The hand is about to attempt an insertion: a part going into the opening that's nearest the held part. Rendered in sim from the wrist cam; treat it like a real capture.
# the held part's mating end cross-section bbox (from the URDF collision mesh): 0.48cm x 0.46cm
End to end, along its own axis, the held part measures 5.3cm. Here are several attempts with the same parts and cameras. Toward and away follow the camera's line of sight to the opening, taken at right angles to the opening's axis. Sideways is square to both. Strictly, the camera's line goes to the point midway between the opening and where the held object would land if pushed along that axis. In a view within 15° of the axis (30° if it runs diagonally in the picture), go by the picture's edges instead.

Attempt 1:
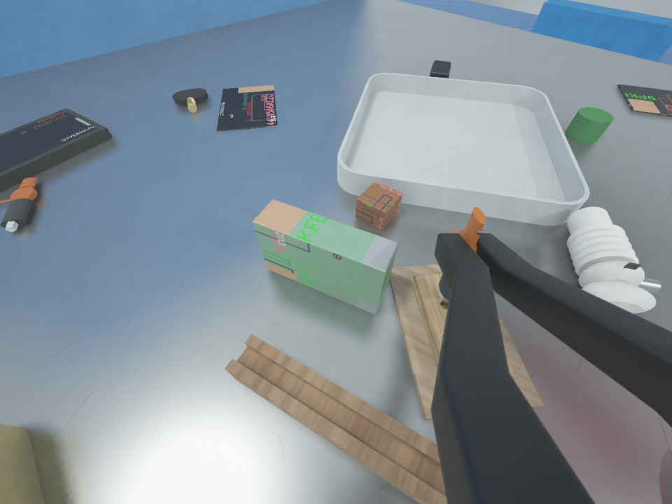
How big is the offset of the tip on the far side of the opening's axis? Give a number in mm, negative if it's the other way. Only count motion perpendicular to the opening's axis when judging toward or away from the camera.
3
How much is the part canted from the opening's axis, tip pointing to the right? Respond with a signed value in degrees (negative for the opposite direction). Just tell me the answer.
3

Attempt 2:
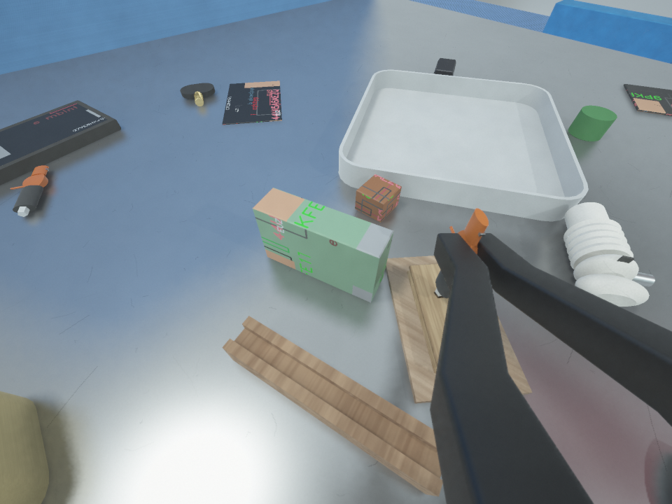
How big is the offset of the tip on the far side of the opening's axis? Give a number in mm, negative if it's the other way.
0
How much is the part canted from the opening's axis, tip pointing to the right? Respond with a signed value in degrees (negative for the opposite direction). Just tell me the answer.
0

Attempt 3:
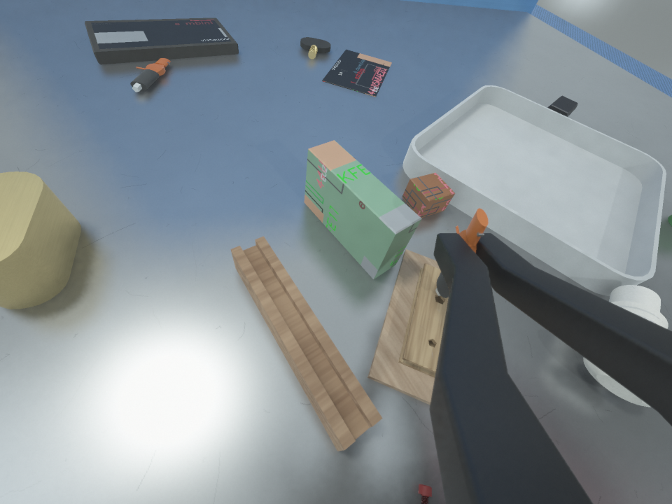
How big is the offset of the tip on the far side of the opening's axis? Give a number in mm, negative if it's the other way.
2
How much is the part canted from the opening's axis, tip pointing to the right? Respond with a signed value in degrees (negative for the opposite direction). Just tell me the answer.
7

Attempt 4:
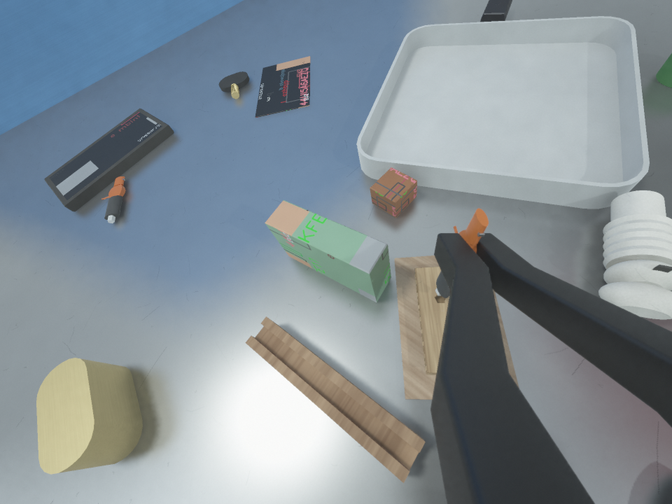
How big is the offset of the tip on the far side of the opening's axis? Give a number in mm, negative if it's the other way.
1
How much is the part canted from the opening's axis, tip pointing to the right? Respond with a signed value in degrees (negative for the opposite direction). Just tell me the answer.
-7
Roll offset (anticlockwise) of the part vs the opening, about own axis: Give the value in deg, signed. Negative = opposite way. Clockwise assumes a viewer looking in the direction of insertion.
1

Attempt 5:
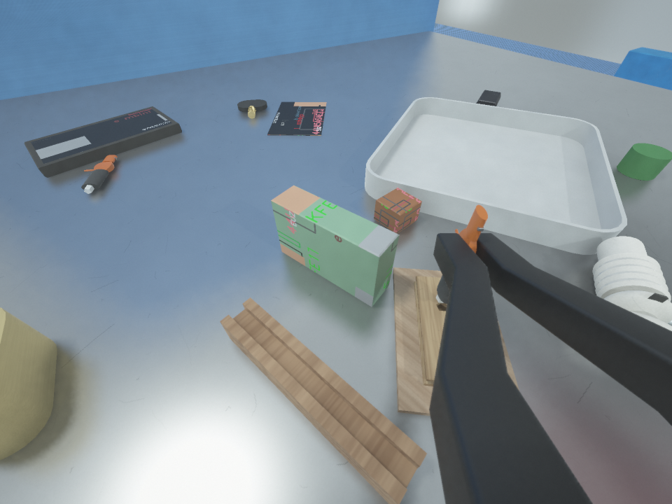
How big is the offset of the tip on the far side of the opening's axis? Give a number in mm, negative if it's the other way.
2
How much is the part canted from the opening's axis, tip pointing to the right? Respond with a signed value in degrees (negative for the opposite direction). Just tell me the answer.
0

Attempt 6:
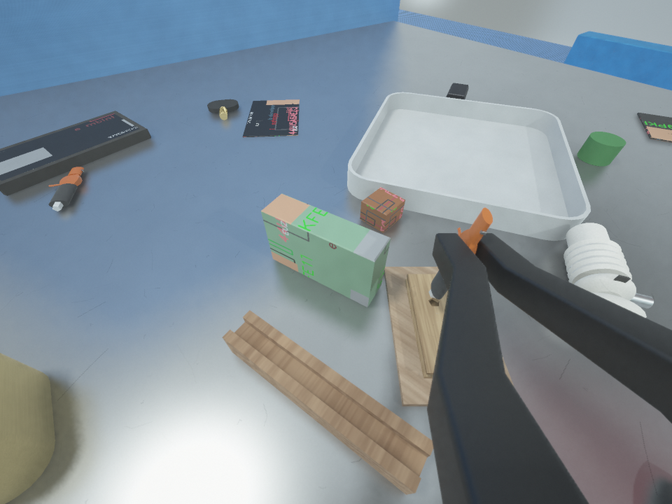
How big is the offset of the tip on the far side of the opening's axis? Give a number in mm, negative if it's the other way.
-1
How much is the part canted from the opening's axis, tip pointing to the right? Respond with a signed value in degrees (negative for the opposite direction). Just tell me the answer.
-6

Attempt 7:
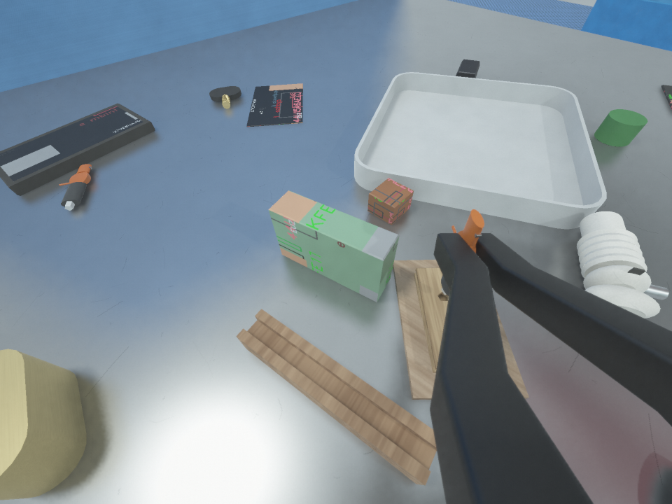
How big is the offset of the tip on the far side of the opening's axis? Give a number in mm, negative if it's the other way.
0
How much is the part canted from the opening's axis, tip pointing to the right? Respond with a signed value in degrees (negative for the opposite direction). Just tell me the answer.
2
